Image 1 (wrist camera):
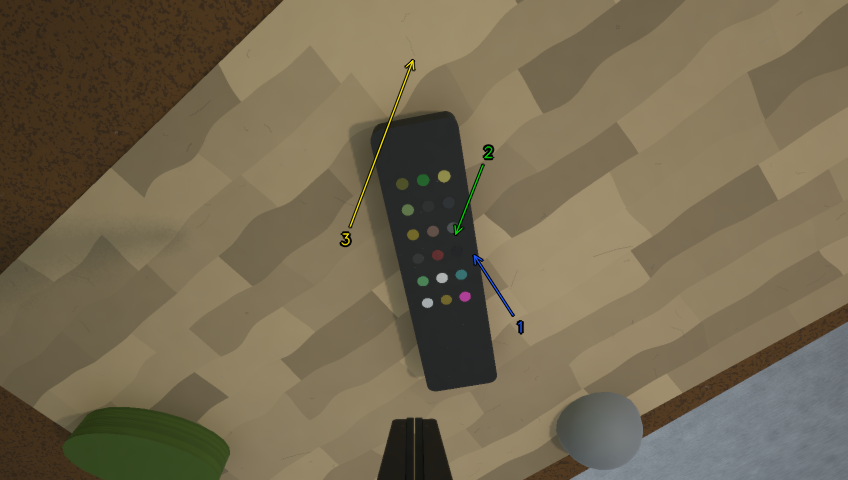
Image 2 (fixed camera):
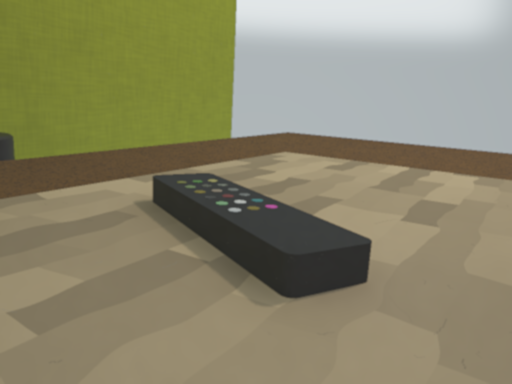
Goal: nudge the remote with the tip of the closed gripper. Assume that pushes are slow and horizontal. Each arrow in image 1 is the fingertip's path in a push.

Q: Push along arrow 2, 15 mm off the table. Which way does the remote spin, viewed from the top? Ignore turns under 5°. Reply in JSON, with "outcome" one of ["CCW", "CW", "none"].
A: {"outcome": "CCW"}
